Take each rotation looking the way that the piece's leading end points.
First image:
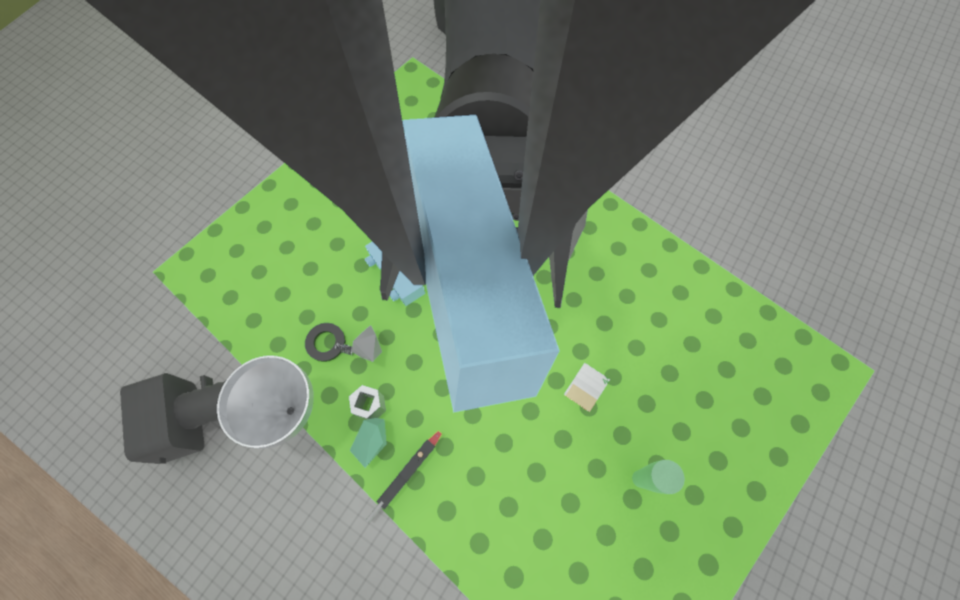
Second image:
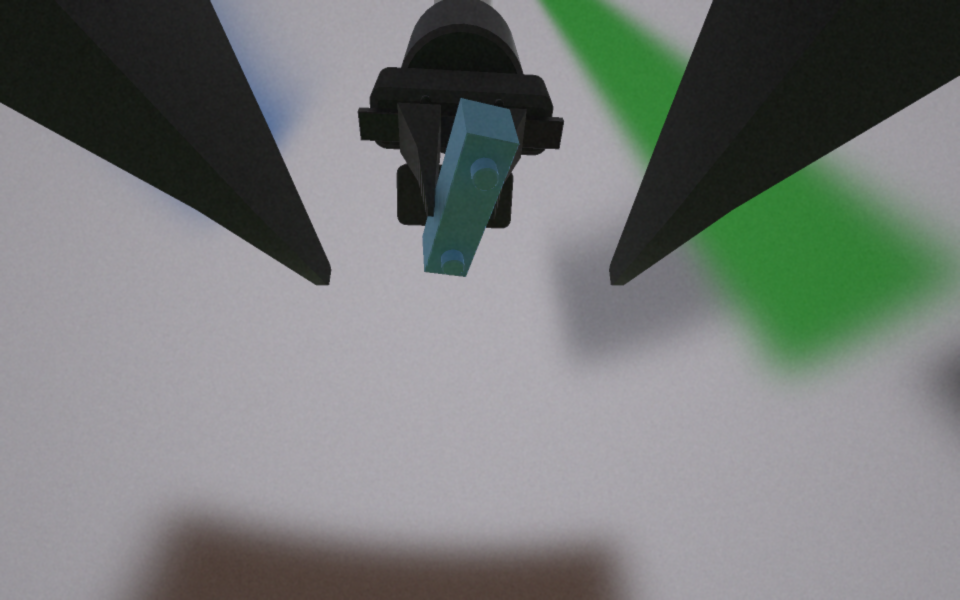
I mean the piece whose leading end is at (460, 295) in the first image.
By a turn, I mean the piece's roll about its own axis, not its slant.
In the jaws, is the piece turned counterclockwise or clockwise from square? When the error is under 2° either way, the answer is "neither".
counterclockwise
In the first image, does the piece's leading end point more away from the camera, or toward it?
away
